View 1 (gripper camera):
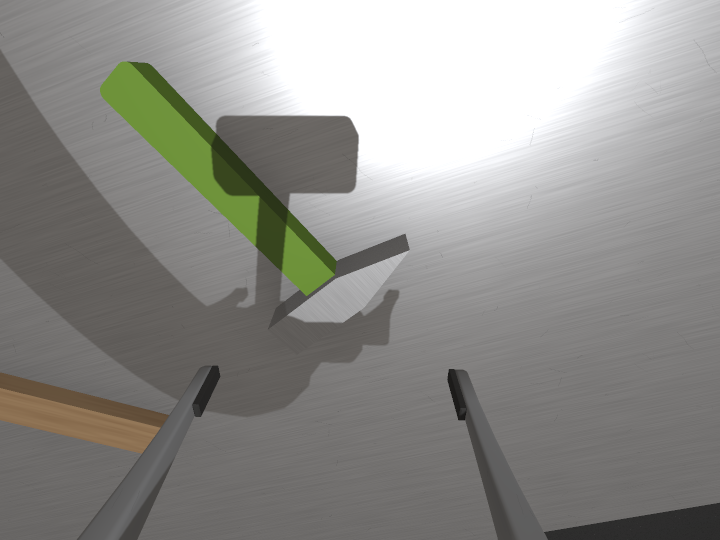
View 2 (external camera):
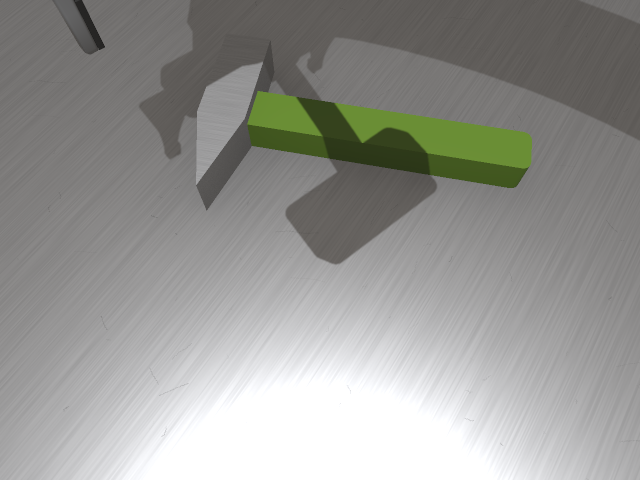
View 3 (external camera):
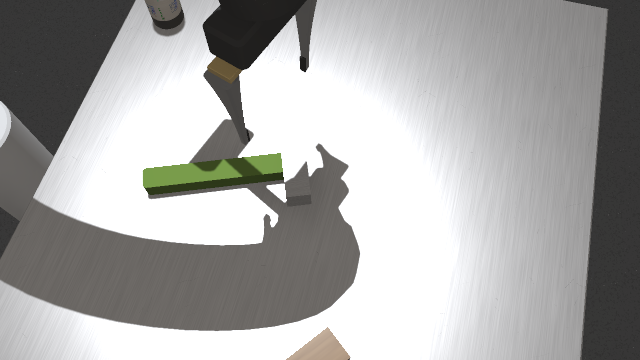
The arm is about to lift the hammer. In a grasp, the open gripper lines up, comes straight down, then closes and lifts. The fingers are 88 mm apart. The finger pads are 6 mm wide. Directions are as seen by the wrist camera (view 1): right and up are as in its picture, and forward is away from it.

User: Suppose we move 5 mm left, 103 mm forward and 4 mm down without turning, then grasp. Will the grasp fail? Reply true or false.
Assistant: true

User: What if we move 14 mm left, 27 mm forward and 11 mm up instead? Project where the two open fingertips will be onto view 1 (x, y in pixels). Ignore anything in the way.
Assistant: [211, 330] and [404, 333]

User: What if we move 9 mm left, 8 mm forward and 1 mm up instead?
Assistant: [204, 364] and [420, 367]
